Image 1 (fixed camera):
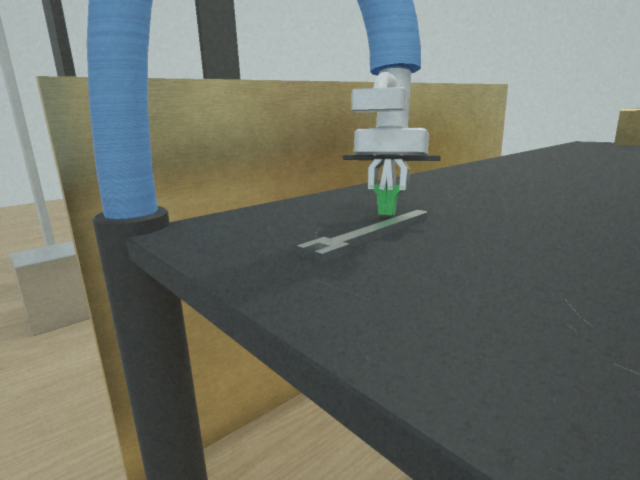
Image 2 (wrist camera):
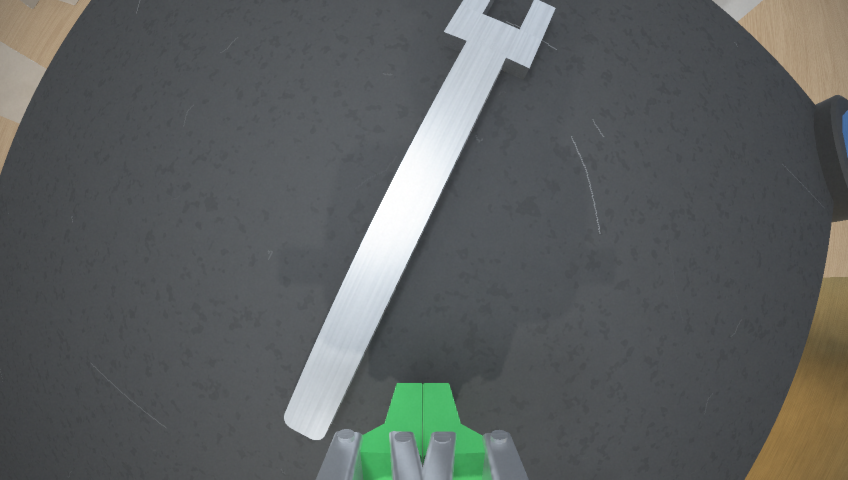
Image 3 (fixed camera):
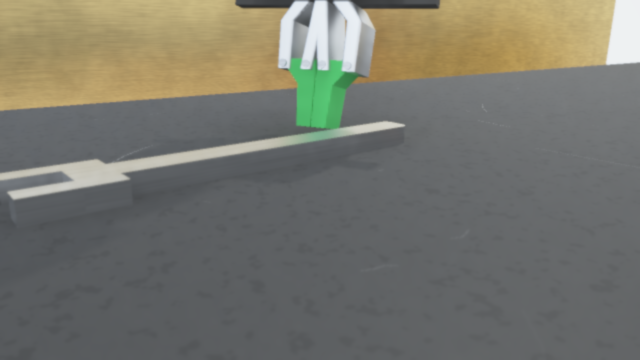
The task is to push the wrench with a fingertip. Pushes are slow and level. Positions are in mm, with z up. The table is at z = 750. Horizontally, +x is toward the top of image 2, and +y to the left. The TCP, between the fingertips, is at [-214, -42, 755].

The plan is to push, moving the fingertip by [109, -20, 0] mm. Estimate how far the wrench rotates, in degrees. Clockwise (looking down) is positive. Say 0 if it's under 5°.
0

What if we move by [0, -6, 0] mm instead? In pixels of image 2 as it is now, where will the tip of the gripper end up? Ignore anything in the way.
[440, 407]
